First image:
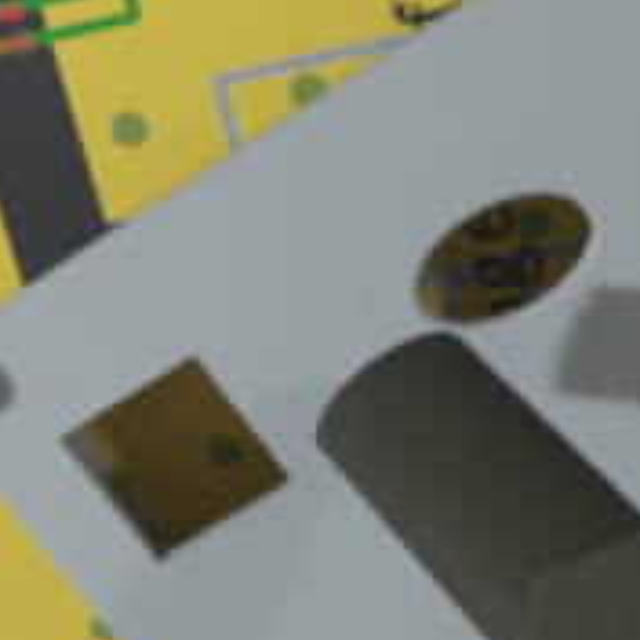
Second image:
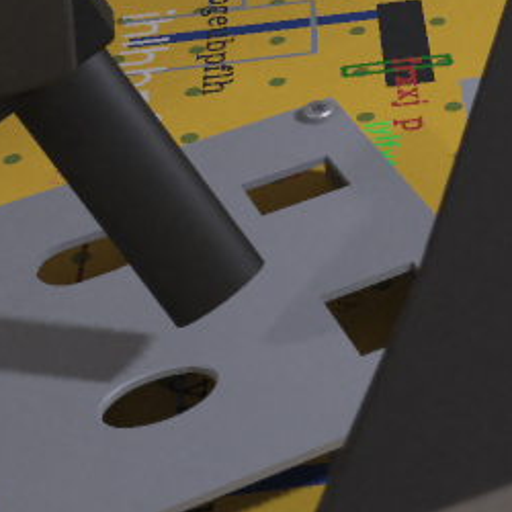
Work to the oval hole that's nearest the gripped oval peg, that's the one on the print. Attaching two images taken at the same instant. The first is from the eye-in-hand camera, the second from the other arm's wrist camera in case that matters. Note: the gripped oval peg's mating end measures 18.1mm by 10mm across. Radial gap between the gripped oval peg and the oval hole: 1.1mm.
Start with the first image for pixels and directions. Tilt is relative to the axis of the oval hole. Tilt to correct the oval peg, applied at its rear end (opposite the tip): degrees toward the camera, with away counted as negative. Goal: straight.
6°
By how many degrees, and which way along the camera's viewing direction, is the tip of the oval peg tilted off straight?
6° toward the camera
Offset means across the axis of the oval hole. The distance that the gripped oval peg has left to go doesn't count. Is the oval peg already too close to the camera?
No
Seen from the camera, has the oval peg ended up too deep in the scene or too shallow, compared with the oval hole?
Too deep
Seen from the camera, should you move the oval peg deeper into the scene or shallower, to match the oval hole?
Shallower
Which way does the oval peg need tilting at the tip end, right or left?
Right
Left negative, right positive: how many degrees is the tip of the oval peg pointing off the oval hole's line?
-31°
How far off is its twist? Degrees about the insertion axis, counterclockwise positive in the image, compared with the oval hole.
-8
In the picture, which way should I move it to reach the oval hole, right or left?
right
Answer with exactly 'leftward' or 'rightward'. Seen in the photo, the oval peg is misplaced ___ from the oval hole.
leftward
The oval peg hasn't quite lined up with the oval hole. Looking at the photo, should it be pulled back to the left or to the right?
It should be pulled back to the right.
